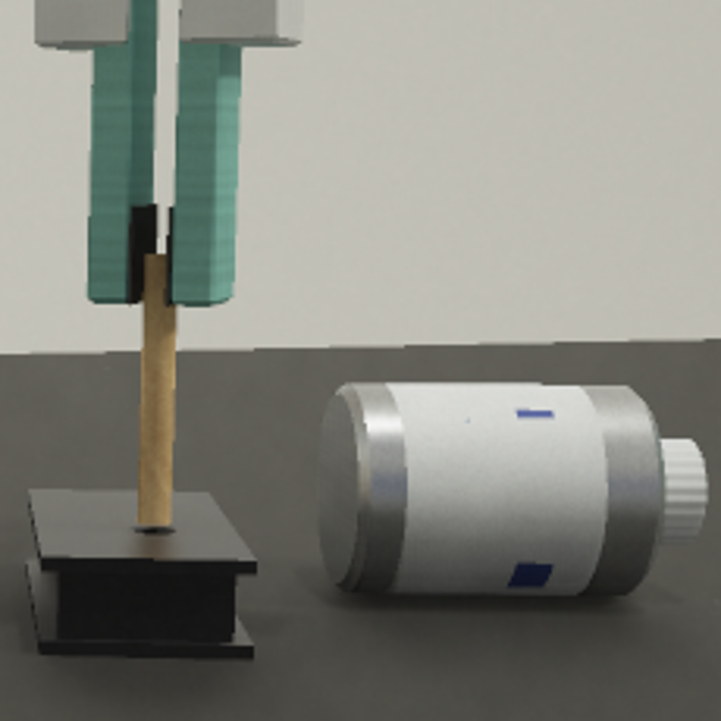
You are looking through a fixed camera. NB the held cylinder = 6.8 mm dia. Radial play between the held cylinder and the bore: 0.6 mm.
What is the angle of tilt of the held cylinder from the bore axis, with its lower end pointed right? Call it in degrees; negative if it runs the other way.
0
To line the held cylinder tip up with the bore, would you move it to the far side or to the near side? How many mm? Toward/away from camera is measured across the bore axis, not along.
Unclear from this view: somewhere between 10.0 mm to the near side and 6.0 mm to the far side. A closer look or another angle would help.
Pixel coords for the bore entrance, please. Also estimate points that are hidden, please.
(153, 530)
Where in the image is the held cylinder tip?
(153, 522)
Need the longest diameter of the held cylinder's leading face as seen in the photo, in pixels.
34 px
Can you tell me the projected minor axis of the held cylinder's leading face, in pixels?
6 px
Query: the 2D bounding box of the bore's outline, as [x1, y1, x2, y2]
[133, 526, 172, 533]
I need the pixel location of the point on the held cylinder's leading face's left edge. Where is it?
(137, 522)
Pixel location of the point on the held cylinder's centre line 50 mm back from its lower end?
(160, 277)
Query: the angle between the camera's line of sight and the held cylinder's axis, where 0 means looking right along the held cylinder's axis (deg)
80°
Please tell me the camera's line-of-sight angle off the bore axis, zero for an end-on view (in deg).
80°
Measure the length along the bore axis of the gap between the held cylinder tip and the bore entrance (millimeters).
1.5 mm
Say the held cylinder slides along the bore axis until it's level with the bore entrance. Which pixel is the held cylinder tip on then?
(153, 529)
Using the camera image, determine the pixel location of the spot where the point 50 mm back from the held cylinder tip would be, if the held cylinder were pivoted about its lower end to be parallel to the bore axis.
(160, 277)
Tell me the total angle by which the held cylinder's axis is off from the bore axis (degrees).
0°
